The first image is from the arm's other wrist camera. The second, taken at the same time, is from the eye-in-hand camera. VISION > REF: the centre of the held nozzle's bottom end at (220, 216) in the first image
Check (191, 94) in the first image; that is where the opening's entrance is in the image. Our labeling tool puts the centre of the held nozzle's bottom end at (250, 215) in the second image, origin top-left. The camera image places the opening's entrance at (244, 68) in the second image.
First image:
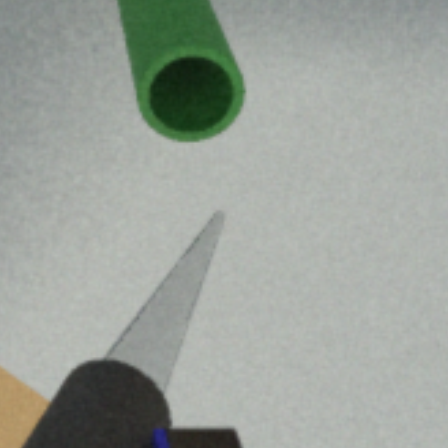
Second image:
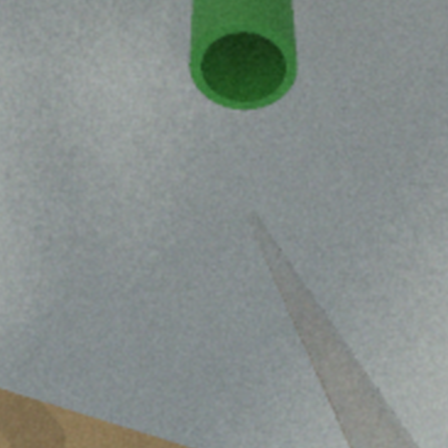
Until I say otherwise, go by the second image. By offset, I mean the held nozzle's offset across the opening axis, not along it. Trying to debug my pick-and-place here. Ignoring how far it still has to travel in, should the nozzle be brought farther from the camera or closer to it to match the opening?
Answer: Farther
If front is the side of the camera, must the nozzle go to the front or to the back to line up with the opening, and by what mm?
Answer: To the back, 1.7 mm.
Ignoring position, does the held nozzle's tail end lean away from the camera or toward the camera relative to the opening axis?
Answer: away
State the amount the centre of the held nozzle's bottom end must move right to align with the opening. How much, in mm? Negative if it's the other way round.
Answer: -0.6
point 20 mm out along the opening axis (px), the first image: (205, 142)
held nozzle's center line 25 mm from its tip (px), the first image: (181, 288)
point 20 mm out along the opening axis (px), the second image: (245, 134)
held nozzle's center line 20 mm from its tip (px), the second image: (303, 308)
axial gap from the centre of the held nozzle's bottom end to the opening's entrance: 42.4 mm
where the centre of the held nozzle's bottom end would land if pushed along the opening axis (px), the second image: (247, 60)
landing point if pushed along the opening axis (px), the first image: (186, 102)
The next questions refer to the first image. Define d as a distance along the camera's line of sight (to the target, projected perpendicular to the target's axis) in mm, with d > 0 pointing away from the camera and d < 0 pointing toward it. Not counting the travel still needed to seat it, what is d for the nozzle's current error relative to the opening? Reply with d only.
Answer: 1.3
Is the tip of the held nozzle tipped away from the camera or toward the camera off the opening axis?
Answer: away
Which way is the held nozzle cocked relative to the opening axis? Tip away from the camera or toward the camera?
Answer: away
